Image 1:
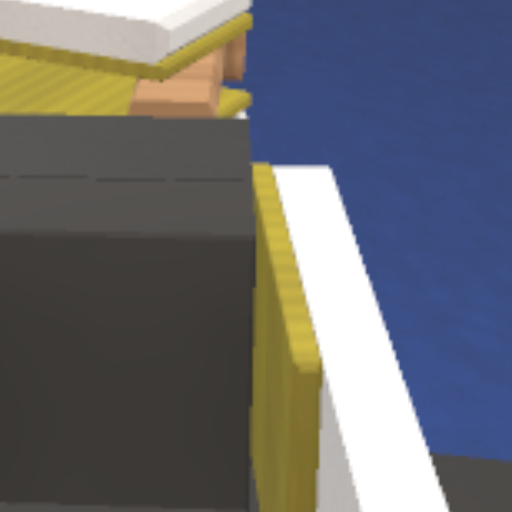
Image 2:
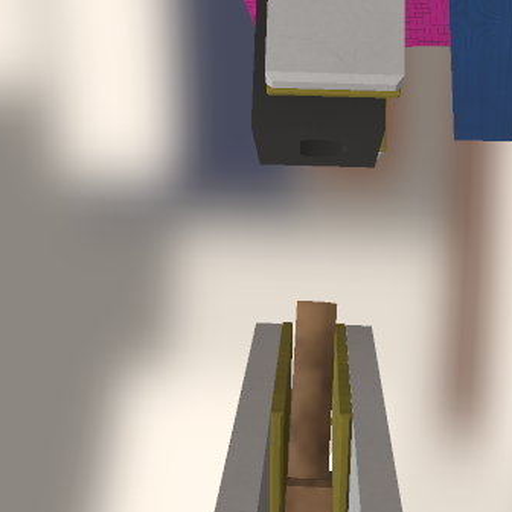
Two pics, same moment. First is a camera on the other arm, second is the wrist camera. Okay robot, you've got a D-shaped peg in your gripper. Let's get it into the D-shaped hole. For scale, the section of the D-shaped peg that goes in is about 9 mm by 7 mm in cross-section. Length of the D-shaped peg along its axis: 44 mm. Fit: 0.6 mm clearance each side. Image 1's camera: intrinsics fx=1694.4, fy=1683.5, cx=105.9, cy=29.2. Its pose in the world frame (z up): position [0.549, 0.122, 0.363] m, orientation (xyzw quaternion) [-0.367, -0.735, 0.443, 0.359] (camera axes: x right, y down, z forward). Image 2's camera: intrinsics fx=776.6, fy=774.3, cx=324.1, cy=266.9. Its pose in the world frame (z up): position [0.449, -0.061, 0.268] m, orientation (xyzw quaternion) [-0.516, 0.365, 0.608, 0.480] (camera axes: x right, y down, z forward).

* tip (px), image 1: (170, 125)
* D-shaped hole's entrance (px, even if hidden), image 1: (115, 237)
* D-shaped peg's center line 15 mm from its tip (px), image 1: (180, 74)
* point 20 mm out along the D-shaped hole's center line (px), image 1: (125, 152)
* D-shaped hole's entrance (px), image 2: (317, 148)
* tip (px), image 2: (311, 302)
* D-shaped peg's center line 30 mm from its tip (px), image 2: (302, 475)
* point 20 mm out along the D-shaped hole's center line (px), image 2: (314, 259)
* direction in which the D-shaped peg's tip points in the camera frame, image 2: [0.05, -0.99, 0.10]
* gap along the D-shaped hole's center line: 27.0 mm
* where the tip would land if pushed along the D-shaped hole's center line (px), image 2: (315, 155)
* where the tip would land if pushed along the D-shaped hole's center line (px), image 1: (163, 235)
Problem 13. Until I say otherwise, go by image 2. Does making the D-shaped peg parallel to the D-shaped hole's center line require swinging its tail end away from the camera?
no
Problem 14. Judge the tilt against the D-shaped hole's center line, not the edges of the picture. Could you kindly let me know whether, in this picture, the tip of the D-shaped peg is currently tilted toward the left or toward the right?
The tip is tilted toward the right.
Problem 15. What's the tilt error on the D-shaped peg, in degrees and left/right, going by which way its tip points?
2° right
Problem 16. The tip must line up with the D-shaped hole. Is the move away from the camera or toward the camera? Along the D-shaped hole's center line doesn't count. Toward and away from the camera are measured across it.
toward
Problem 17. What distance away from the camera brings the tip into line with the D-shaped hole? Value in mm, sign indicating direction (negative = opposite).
-4.1
